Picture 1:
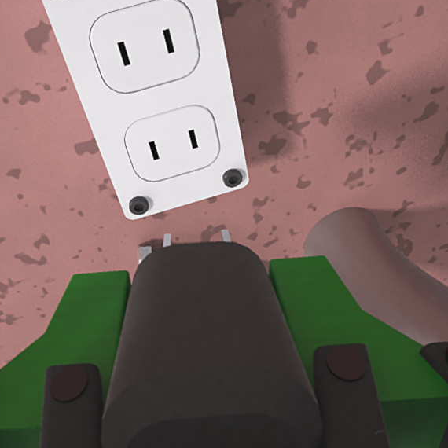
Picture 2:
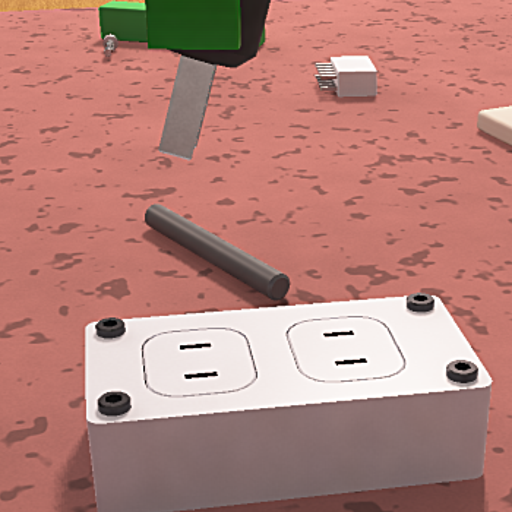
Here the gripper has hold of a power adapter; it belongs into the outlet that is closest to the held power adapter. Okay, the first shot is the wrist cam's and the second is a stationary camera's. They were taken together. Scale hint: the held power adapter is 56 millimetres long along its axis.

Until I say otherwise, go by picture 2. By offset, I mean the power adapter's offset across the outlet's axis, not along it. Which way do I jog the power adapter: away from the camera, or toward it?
toward
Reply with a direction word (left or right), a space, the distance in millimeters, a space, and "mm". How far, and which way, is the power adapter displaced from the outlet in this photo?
left 1.6 mm
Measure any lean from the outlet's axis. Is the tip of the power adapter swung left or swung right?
It's swung left.
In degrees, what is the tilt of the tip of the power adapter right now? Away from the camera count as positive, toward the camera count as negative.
-6.7°
